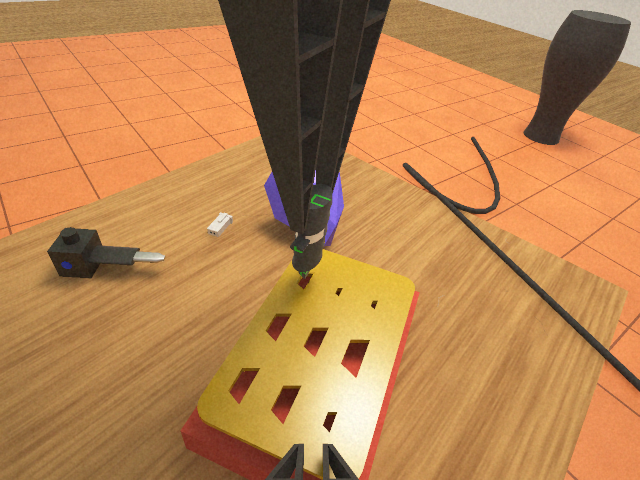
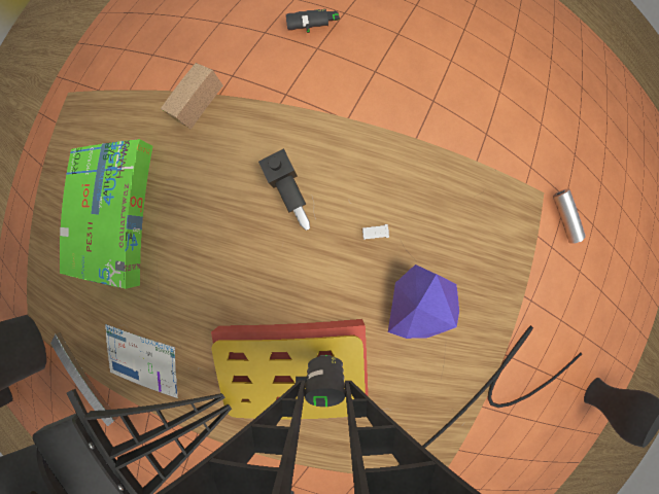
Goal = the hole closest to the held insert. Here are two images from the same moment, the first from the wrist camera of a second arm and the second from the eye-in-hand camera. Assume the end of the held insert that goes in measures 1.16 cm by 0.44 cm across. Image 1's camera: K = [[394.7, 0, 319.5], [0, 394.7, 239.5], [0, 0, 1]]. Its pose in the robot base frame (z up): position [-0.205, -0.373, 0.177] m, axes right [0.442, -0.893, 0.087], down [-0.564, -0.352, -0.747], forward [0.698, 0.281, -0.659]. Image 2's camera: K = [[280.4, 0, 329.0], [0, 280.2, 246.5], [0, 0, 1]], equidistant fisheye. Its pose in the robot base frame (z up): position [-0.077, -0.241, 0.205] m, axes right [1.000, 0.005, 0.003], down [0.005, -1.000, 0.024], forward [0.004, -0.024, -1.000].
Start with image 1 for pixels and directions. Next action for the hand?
Tilt the held insert's tail end 2° left, pivoting on its tip. Then push it straight in.
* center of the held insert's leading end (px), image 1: [305, 272]
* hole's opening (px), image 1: [304, 279]
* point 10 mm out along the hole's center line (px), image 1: [305, 265]
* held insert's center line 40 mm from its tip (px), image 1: [314, 209]
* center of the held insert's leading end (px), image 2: [325, 357]
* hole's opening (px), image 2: [325, 354]
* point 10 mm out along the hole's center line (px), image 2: [325, 360]
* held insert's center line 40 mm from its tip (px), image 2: [325, 390]
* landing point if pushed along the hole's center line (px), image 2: [325, 354]
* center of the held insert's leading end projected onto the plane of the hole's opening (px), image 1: [304, 279]
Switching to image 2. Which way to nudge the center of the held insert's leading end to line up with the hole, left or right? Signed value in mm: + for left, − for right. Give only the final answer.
0
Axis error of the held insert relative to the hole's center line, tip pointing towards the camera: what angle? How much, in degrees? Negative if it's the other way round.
3
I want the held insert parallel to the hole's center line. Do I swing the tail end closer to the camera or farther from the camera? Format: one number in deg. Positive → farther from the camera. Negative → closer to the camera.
-3
